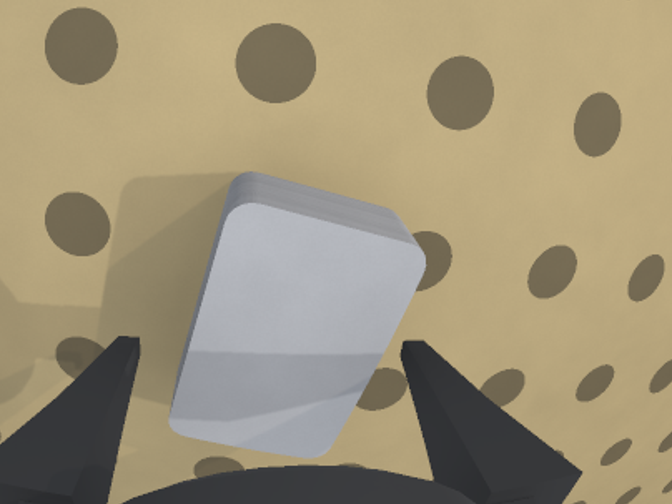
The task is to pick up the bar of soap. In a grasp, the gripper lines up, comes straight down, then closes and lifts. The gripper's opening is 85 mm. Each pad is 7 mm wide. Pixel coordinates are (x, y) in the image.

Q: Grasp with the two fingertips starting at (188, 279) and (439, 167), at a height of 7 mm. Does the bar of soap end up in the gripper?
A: No.
